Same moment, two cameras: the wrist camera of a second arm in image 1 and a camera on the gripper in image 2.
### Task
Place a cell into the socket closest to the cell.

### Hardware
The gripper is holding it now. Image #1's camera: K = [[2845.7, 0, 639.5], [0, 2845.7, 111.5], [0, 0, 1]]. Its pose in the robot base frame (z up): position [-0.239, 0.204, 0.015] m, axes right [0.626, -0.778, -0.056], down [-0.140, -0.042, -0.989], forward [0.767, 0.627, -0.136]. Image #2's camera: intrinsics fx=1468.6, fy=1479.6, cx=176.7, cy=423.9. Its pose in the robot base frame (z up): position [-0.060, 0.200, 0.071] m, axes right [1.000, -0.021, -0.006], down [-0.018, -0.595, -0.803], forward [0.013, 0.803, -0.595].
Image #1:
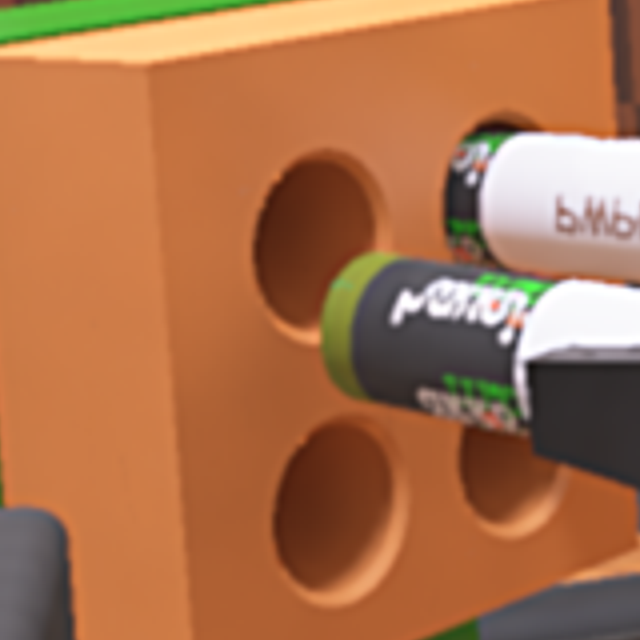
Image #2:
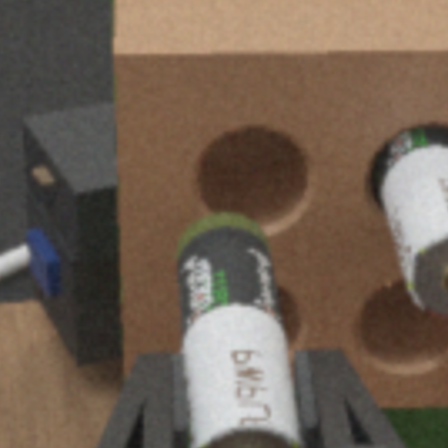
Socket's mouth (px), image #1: (323, 246)
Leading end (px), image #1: (369, 326)
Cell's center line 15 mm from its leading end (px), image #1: (488, 347)
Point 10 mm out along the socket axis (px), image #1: (396, 253)
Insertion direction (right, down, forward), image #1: [-0.78, -0.04, 0.63]
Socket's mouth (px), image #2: (253, 182)
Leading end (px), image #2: (223, 252)
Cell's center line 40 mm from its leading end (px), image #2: (242, 419)
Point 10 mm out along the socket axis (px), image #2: (257, 213)
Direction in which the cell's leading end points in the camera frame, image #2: [-0.04, -0.63, 0.78]
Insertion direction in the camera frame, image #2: [-0.02, -0.60, 0.80]
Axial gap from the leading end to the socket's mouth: 10.7 mm
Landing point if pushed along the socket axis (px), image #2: (219, 218)
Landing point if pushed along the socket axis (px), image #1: (290, 316)
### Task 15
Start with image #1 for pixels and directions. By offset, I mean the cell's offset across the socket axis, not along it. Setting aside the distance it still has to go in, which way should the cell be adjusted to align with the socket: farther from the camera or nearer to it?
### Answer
Farther
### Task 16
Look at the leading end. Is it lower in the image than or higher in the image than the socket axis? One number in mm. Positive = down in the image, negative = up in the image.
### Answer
7.2
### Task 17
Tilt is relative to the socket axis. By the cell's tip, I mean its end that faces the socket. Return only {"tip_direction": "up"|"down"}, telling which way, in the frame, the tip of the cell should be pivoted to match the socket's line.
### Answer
{"tip_direction": "down"}
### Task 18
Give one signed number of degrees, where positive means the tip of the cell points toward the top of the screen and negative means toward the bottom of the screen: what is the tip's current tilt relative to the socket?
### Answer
2
